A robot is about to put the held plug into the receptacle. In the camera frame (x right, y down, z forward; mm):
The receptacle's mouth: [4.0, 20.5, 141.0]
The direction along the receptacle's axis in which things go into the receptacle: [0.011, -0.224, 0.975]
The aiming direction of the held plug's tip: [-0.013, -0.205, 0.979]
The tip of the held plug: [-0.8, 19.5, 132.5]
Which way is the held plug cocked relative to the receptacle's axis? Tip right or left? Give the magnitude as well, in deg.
left, 1 degree
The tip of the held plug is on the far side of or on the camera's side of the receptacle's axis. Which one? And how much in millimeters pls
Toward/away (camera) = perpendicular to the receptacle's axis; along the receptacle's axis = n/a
camera's side, 2.9 mm
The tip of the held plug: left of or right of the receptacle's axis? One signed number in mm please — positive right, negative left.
-4.6
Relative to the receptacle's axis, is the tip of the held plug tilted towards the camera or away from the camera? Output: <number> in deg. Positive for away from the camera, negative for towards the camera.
+1
